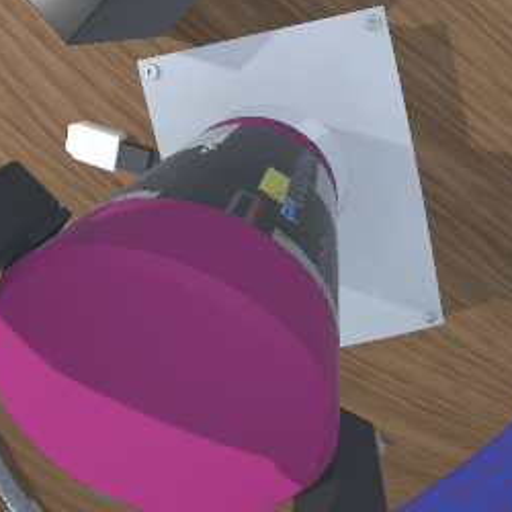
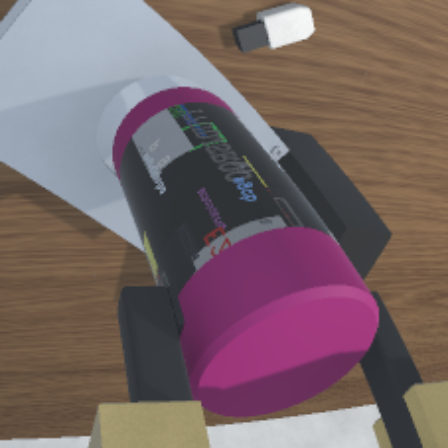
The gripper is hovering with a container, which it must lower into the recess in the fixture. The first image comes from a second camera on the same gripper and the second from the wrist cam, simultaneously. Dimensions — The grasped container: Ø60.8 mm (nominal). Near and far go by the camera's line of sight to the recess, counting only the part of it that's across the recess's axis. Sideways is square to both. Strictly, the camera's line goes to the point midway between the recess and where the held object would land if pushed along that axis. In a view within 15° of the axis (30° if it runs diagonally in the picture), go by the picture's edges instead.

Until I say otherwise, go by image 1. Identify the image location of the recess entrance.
(269, 181)
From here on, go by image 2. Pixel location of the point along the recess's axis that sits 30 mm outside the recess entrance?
(177, 168)
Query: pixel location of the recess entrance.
(161, 135)
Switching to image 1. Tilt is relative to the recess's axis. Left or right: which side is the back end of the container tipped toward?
Left
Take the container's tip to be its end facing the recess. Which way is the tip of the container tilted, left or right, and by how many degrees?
Right, 2.5 degrees
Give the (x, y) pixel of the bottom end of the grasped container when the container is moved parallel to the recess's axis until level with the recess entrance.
(259, 181)
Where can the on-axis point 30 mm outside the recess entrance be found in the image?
(261, 208)
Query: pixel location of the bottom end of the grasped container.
(254, 195)
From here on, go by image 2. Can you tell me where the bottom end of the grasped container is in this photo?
(176, 146)
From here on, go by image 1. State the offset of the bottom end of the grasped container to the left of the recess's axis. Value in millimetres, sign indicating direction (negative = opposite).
+3.8
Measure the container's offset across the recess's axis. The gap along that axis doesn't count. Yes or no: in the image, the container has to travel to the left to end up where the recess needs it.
No
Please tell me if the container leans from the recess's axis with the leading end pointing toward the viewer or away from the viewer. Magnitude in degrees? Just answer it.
Away, 1.1 degrees
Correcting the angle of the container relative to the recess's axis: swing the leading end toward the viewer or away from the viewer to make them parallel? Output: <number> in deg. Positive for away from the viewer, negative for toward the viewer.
-1.1
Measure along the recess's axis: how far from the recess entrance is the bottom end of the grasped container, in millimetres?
15.9 mm
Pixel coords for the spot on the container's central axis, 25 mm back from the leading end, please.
(243, 218)
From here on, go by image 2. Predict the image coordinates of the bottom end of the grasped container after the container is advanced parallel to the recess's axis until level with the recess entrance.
(168, 130)
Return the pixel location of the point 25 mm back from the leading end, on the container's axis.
(194, 176)
